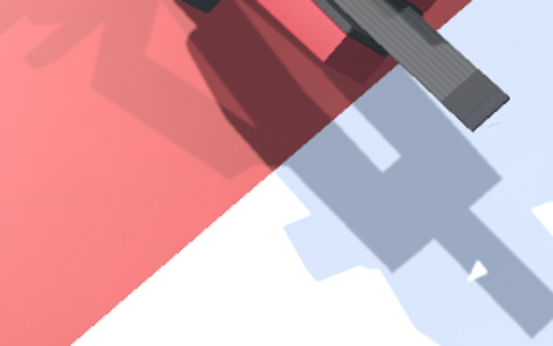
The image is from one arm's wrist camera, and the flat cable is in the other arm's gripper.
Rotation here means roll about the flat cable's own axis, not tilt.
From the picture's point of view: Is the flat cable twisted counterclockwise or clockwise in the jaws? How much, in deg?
20 degrees clockwise
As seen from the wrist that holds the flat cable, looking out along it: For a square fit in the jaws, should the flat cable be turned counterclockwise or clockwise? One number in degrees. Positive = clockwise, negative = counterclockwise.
20
